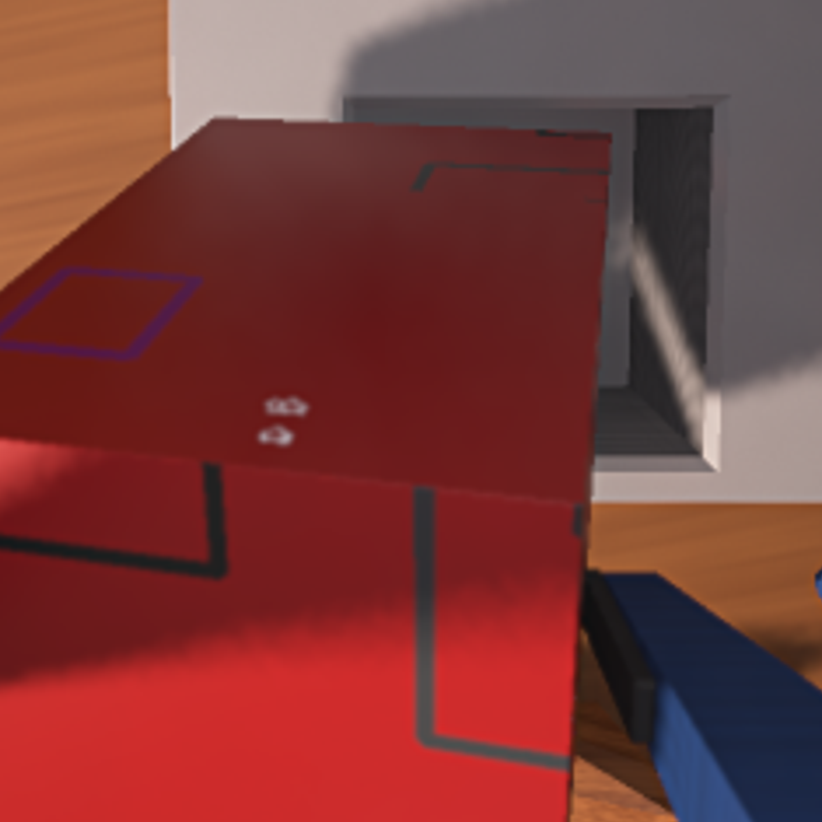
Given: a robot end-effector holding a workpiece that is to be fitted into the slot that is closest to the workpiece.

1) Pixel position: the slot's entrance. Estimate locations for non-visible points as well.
(533, 287)
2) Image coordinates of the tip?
(405, 308)
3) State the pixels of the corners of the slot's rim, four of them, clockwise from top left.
(355, 108), (717, 107), (706, 460), (354, 461)
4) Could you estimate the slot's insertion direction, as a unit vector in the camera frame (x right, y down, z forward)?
[0.00, -0.10, 1.00]
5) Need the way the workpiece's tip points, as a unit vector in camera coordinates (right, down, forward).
[0.25, -0.33, 0.91]
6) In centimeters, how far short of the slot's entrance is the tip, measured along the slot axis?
Can't tell exactly from nearly end-on: about 1.3 to 3.3 cm. A look from the side would settle it.
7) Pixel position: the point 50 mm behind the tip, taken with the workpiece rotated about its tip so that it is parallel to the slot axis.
(440, 395)
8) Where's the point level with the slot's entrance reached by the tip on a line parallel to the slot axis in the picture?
(398, 289)
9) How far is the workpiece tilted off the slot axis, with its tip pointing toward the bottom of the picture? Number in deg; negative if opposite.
-14
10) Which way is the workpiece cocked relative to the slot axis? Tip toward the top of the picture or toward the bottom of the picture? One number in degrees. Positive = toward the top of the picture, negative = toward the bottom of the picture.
14
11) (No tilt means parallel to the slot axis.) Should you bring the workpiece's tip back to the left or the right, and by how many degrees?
The left, 14°
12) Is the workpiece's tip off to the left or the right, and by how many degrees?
The right, 14°
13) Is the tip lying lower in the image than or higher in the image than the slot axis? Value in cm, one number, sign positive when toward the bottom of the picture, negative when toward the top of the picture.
0.0
